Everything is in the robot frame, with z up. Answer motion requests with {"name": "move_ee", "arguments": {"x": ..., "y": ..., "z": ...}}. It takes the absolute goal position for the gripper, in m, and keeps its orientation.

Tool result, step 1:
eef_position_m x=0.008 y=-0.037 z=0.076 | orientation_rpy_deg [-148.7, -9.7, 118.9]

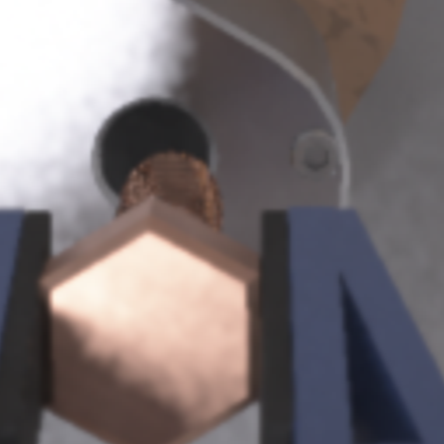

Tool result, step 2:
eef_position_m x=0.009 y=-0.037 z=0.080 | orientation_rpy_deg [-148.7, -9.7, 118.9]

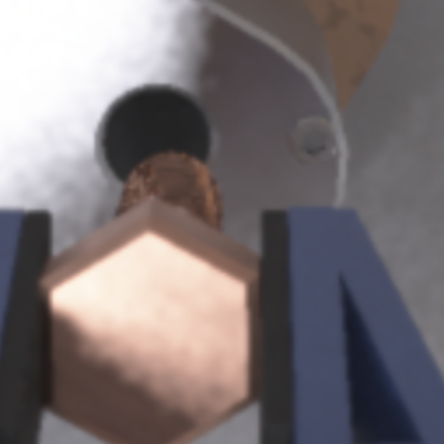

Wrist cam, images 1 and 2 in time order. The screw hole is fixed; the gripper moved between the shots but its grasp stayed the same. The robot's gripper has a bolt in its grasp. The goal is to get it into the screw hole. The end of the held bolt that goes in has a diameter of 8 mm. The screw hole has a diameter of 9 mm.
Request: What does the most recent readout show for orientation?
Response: [-148.7, -9.7, 118.9]
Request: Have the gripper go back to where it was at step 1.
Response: {"name": "move_ee", "arguments": {"x": 0.008, "y": -0.037, "z": 0.076}}
